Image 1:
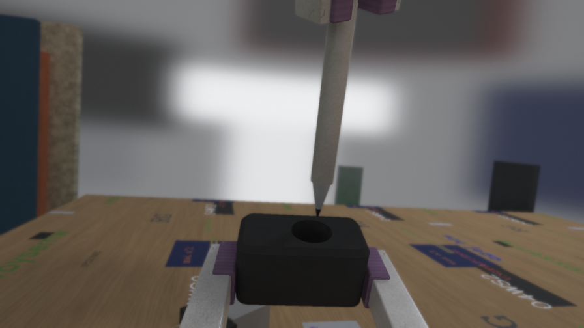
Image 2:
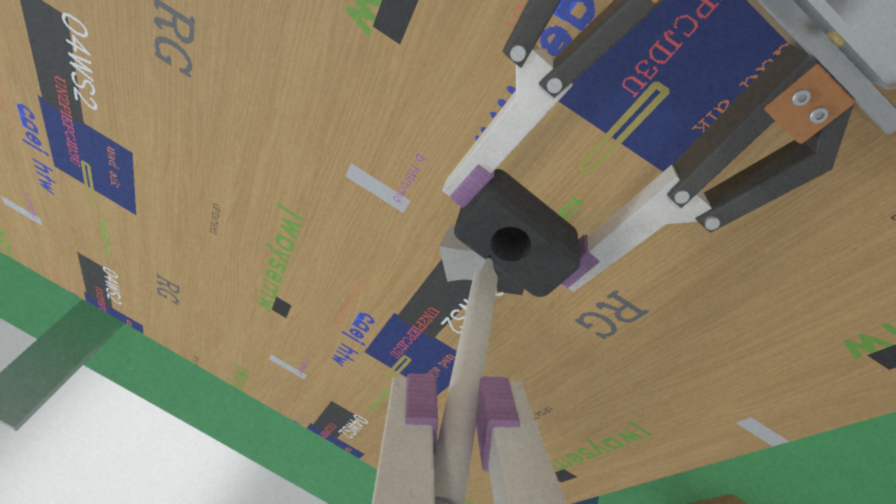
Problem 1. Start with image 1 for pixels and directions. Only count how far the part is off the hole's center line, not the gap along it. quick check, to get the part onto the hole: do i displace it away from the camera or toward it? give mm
toward the camera, 8.5 mm
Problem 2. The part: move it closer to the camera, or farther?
Closer
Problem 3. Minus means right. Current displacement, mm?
-1.5 mm
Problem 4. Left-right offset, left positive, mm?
-1.5 mm
